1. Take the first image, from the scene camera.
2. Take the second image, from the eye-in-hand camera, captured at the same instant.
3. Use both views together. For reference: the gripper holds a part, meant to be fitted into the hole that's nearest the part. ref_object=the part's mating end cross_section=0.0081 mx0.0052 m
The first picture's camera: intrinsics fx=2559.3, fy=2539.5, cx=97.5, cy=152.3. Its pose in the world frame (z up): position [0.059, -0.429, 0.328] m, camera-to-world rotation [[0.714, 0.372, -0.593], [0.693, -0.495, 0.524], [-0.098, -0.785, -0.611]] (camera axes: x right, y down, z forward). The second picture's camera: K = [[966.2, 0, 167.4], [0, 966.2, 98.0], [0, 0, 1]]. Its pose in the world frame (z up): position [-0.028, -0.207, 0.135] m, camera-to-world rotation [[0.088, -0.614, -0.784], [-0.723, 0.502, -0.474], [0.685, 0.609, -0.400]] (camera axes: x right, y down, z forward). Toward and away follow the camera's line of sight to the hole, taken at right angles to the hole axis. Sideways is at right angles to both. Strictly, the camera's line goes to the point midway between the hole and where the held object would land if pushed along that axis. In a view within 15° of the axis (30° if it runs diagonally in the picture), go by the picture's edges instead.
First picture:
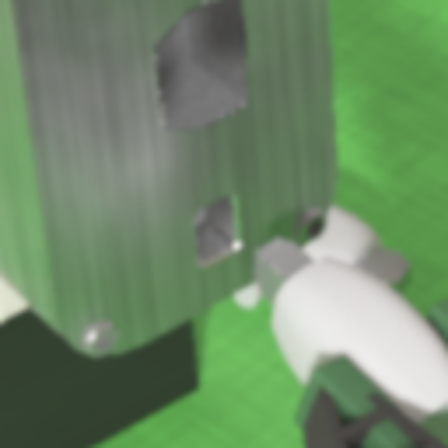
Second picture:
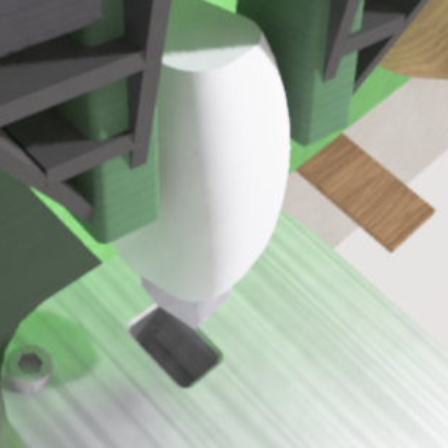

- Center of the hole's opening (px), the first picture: (217, 230)
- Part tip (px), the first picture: (265, 256)
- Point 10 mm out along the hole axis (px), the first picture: (263, 267)
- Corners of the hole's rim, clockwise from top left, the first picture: (196, 213), (234, 194), (238, 246), (201, 266)
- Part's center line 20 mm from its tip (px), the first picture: (367, 357)
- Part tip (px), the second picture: (185, 306)
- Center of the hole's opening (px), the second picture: (174, 342)
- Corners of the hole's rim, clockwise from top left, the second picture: (126, 327), (166, 299), (223, 356), (184, 388)
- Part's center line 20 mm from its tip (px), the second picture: (185, 154)
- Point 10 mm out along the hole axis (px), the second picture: (197, 290)
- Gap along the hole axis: 8.6 mm
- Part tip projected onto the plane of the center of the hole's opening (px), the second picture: (166, 350)
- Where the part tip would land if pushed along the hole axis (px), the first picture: (226, 225)

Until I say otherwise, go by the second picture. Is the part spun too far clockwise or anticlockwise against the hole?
anticlockwise

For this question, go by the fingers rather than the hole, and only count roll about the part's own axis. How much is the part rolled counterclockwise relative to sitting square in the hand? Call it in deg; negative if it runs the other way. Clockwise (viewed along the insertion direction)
13

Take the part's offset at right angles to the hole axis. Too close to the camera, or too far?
Too close.

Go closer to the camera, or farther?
Farther.

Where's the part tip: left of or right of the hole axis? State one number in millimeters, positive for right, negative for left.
-0.5

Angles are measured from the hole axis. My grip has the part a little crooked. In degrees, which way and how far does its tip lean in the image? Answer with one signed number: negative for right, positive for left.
-16°

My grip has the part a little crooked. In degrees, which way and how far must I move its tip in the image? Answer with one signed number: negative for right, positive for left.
16°

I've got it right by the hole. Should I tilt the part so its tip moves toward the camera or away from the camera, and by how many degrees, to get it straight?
Tip away from the camera, 3°

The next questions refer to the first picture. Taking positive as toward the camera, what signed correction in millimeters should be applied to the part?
+0.7 mm

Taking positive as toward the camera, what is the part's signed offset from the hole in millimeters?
-0.7 mm
